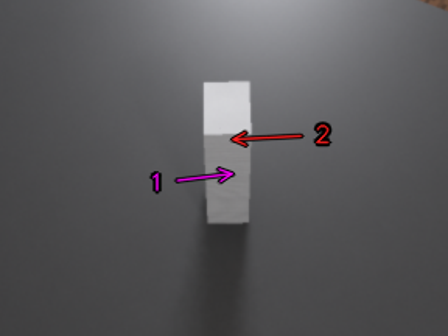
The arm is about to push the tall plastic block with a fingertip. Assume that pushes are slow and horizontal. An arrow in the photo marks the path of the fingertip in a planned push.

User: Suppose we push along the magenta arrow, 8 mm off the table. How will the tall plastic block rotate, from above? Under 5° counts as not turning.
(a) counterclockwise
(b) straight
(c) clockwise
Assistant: c
